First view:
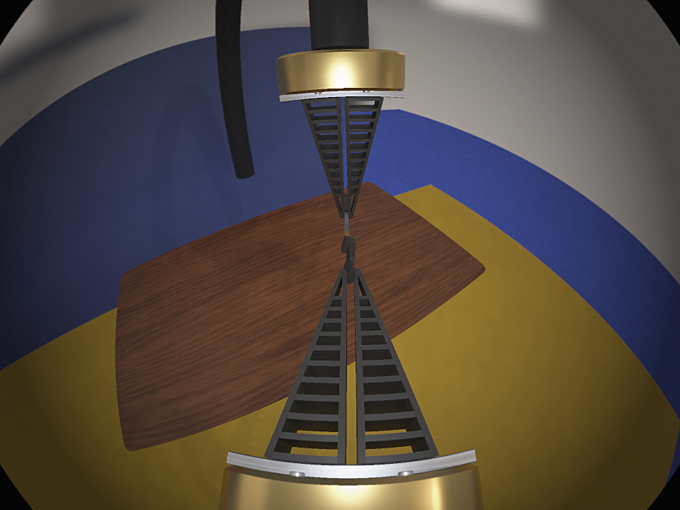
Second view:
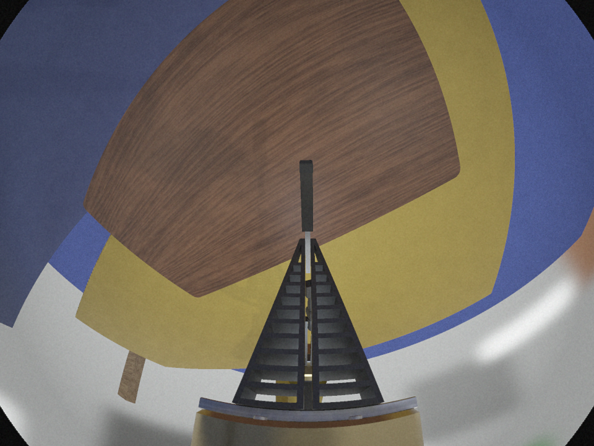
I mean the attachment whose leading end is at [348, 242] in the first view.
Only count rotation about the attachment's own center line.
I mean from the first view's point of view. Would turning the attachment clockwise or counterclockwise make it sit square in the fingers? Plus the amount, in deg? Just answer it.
counterclockwise, 21°
